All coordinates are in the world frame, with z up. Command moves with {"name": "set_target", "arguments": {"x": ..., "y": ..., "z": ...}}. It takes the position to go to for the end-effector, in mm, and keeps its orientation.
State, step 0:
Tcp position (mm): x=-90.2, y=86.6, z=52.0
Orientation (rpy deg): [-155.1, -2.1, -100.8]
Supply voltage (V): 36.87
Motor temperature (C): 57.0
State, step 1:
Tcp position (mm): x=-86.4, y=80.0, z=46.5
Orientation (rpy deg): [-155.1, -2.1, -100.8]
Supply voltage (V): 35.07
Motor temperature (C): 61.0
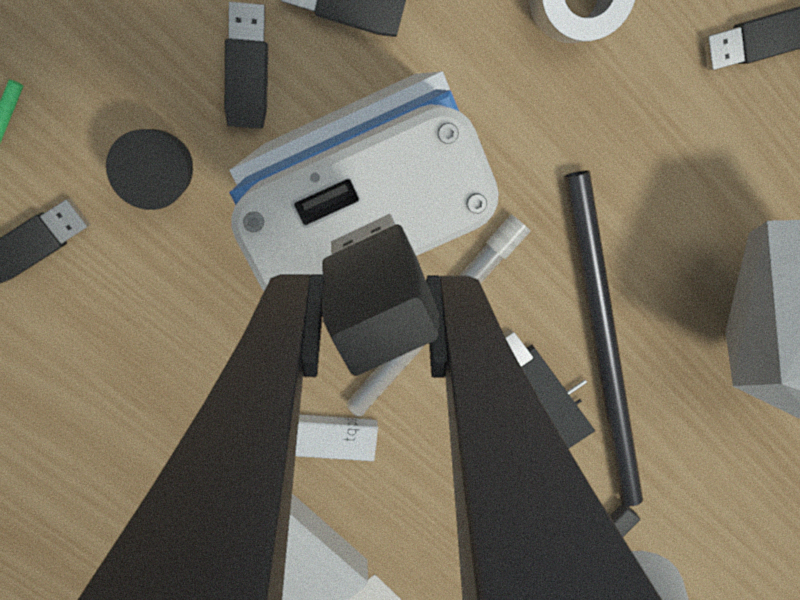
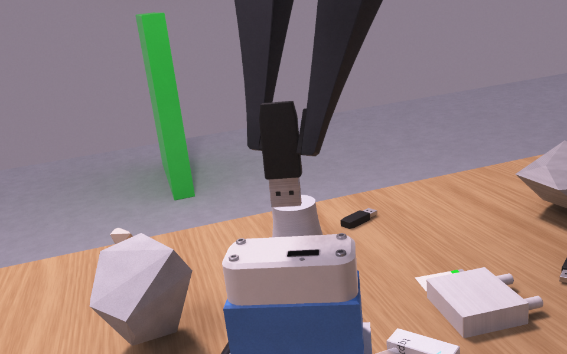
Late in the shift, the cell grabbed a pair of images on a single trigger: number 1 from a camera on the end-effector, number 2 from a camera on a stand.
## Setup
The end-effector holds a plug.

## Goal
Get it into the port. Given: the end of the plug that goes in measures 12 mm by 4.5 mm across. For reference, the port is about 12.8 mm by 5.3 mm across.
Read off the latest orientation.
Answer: [-155.1, -2.1, -100.8]
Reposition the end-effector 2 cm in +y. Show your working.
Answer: Now at x=-86.4, y=80.0, z=46.5
Move by x=0.0, y=20.0, z=0.0
x: -86.4 + 0.0 = -86.4
y: 80.0 + 20.0 = 100.0
z: 46.5 + 0.0 = 46.5
=> {"name": "set_target", "arguments": {"x": -86.4, "y": 100.0, "z": 46.5}}
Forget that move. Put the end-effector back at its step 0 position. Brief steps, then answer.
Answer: Now at x=-86.4, y=80.0, z=46.5
Move by x=-3.8, y=6.6, z=5.5
x: -86.4 - 3.8 = -90.2
y: 80.0 + 6.6 = 86.6
z: 46.5 + 5.5 = 52.0
=> {"name": "set_target", "arguments": {"x": -90.2, "y": 86.6, "z": 52.0}}
